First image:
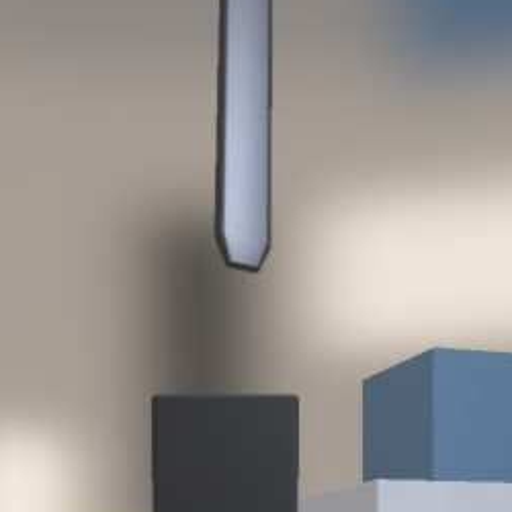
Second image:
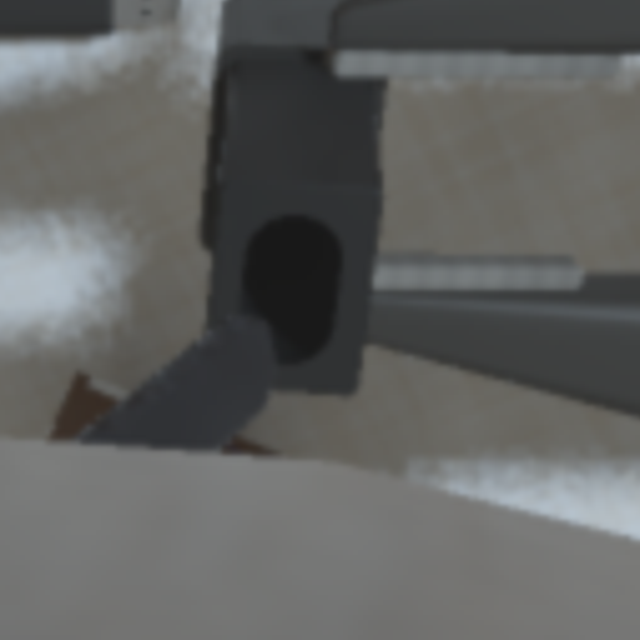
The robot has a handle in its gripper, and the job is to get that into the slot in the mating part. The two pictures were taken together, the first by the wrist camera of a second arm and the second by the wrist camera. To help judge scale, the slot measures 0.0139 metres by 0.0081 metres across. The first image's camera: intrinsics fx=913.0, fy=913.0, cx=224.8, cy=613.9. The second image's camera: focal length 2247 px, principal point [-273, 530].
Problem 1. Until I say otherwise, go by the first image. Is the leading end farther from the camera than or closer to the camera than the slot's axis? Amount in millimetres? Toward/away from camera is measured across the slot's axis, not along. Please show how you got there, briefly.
The first image: leading end at [242, 267], slot at [225, 400]
The second image: leading end at [263, 347], slot at [289, 291]
Let g be the gap along the axis, d the offset away from the first image's camera, and s the offset to the right in the first image
s ≈ 2.4 mm
In the first image it looks 17.8 mm out along the axis: 0.99 g - 0.12 d = 17.8
In the second image it looks -1.9 mm across the axis (right is positive): -0.99 d + 0.1 s = -1.9
Solving: g = 18.2 mm, d = 2.2 mm
Answer: 2.2 mm farther

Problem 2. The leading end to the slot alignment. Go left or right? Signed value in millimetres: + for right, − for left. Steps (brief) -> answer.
Leading end at [242, 267], slot at [225, 400]
Gap along the axis ≈ 18.2 mm
Pushed straight in, it lands at [242, 402]
Its miss has a component of 17.2 px right
Scale that way ≈ 7.22 px/mm
Offset = 17.2 / 7.22 = 2.4 mm
Answer: -2.4

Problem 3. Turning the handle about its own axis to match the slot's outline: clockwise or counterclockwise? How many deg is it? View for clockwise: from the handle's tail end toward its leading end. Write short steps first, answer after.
Across its leading end, its midline runs from [225, 263] to [259, 271]
Matched to the slot, that would run from [224, 266] to [260, 267]
So it's rolled about 18° counterclockwise
Answer: 18° clockwise

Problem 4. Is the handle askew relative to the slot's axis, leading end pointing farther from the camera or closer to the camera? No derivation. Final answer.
Closer

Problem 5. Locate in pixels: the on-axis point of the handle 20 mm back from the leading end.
[244, 145]

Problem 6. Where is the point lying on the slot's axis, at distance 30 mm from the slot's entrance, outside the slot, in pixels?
[225, 171]

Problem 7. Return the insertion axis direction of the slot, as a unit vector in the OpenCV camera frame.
[0.00, 0.99, 0.11]

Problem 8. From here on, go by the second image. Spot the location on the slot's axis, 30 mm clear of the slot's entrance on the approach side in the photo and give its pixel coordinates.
[287, 441]

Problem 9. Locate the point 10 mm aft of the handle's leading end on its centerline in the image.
[213, 390]

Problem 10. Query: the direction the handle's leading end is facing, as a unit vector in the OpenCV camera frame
[0.56, -0.39, 0.73]

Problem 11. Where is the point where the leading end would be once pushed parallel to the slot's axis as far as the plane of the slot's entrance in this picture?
[266, 263]

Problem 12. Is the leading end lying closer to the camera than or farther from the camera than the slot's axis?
Closer

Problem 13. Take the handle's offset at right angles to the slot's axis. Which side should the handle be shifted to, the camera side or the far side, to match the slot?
The far side, 2.6 mm.
